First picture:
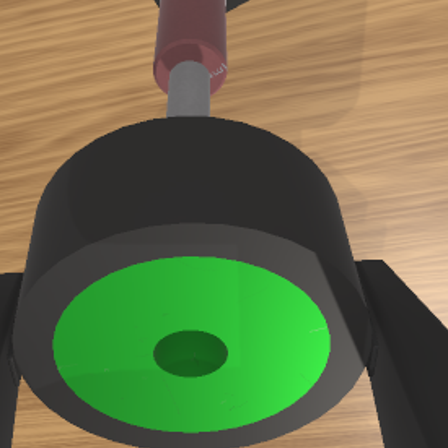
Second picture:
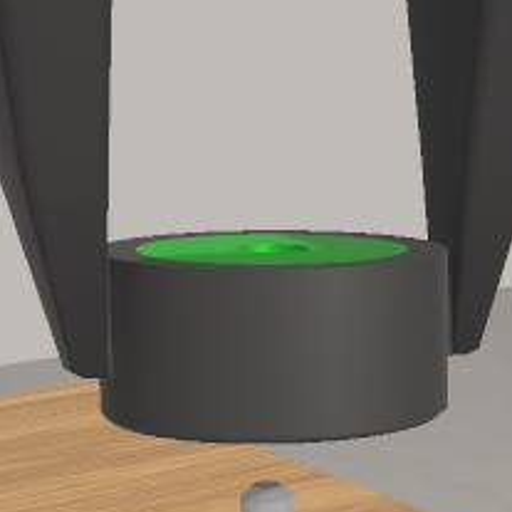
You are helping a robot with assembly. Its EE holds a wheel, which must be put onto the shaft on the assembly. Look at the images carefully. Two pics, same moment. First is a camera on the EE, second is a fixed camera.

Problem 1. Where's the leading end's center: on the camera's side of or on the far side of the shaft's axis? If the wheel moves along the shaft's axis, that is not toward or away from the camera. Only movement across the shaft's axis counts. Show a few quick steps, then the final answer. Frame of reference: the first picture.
The first picture: leading end at [186, 238], shaft at [186, 154]
The second picture: leading end at [277, 410], shaft at [265, 484]
Let g be the gap along the axis, d the offset away from the first picture's camera, and s the offset to the right in the first picture
s ≈ 0.5 mm
In the first picture it looks 12.4 mm out along the axis: 0.63 g + 0.78 d = 12.4
In the second picture it looks 9.7 mm out along the axis: 0.96 g - 0.27 d + 0.07 s = 9.7
Solving: g = 11.8 mm, d = 6.3 mm
Answer: far side
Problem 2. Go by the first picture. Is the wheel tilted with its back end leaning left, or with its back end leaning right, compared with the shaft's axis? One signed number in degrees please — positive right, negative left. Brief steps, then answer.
Leading end at [186, 238]
20 mm back along its center line: [190, 345]
If it were straight, that would be at [182, 348]
The difference has a component of 7.5 px right
At about 7.8 px/mm, that's 7.5 / 7.8 = 1.0 mm
Its back end leans asin(1.0 / 20) = 3° that way, so its leading end points left
Answer: 3
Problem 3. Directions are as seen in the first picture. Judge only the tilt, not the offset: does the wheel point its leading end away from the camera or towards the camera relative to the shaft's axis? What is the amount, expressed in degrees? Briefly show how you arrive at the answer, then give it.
If it were straight, the wheel would be seen about 45° from end-on
It's seen about 43° from end-on
Its back end leans 45 - 43 = 2° towards the camera, so its leading end points away from the camera
Answer: 2 degrees away
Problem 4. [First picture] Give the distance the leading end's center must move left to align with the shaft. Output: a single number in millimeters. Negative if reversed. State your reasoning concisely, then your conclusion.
Leading end at [186, 238], shaft at [186, 154]
Gap along the axis ≈ 11.8 mm
Pushed straight on, it lands at [188, 185]
Its miss has a component of 3.5 px right
Scale that way ≈ 6.38 px/mm
Offset = 3.5 / 6.38 = 0.5 mm
Answer: 0.5
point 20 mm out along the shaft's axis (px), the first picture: [182, 247]
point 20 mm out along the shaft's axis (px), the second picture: [256, 341]
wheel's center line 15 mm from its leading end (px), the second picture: [274, 297]
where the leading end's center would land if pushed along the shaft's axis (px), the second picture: [282, 495]
